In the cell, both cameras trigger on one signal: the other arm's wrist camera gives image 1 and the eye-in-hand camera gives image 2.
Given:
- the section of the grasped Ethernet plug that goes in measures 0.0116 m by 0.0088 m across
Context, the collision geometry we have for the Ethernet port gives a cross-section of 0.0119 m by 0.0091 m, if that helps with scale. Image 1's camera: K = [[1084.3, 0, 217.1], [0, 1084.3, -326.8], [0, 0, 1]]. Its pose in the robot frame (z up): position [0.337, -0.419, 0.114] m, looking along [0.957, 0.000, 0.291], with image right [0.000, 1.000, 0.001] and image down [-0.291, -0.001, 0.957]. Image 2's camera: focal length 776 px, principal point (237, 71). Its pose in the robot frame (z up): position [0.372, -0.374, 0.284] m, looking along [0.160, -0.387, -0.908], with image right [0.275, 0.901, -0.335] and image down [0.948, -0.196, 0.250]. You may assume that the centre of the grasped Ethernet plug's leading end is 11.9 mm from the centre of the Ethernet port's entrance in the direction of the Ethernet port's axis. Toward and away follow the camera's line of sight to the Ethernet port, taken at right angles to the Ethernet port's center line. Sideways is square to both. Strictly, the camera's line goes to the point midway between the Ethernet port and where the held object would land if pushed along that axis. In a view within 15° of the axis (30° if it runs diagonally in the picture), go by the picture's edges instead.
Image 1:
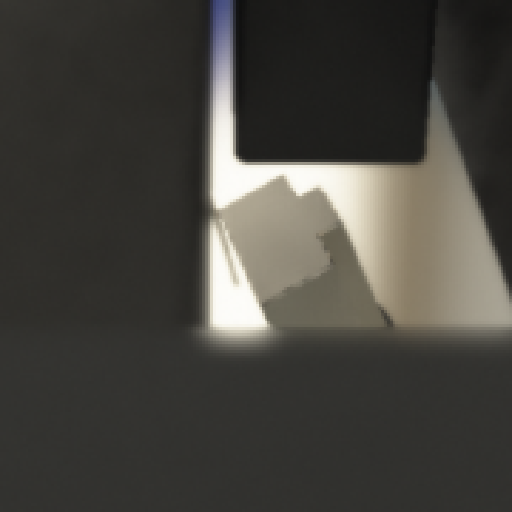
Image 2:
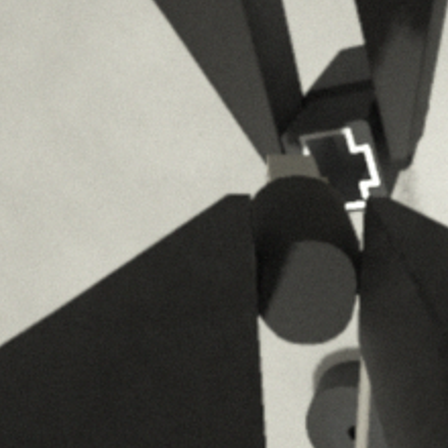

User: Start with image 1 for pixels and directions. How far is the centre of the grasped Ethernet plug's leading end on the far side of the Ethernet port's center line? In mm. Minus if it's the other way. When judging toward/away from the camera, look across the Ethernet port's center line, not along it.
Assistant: -2.7

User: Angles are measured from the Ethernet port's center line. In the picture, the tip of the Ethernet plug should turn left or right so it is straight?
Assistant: right

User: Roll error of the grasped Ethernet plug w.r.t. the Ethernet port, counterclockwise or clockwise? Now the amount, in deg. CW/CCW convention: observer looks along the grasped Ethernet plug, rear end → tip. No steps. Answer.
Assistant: clockwise, 17.7°

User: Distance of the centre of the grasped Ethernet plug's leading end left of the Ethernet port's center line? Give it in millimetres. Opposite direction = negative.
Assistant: 3.6

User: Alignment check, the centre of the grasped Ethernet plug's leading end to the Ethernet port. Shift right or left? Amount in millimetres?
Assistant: right, 3.6 mm
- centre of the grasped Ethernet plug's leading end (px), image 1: (272, 234)
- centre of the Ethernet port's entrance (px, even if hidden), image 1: (321, 94)
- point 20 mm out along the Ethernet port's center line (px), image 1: (314, 284)
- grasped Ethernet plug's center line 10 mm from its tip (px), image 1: (311, 322)
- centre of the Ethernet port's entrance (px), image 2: (335, 170)
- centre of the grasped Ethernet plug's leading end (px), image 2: (288, 192)
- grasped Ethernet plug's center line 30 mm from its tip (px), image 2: (306, 284)
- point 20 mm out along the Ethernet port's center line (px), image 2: (303, 229)
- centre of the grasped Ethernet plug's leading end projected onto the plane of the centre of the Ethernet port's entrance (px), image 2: (308, 160)
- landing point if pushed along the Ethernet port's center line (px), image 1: (274, 115)
